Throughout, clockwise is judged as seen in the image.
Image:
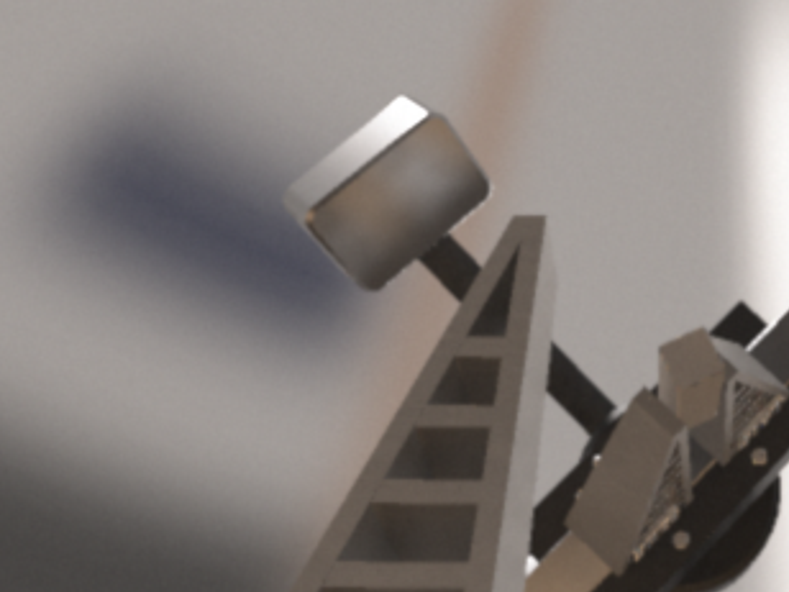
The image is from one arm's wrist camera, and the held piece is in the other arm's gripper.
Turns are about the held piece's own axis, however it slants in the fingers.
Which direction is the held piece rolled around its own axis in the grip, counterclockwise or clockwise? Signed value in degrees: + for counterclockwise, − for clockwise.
-21
